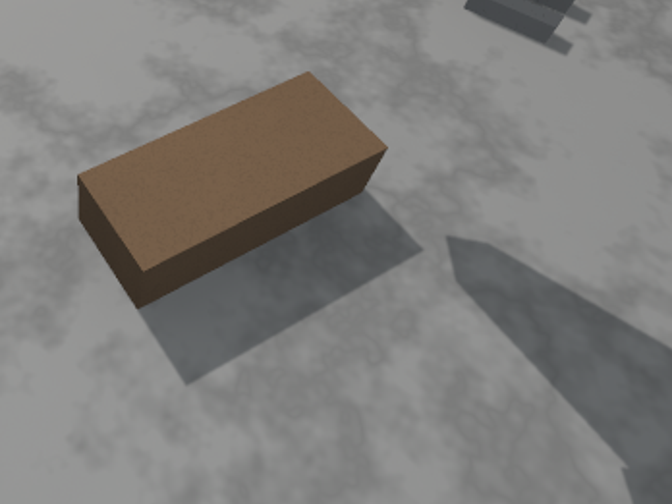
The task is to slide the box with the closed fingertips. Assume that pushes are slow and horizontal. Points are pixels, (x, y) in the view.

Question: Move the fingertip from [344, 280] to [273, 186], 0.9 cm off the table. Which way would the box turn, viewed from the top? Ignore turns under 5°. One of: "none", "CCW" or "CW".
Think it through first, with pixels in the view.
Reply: In the view, it goes mostly up.
The center of mass is at [227, 184]. Projected to the push's height, it's at [225, 190].
The push's line passes right of the center of mass.
Pushing up, right of the center of mass, turns it counterclockwise.
Answer: CCW
